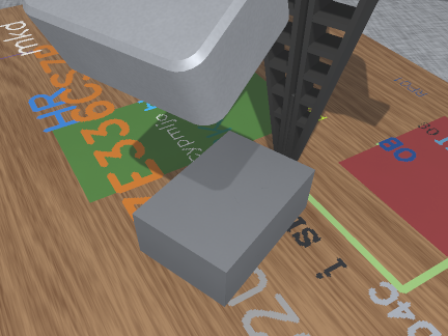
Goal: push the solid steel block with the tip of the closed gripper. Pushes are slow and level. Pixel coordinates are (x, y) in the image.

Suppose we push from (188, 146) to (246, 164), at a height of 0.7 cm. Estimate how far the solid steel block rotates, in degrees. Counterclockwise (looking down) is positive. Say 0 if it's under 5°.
-21
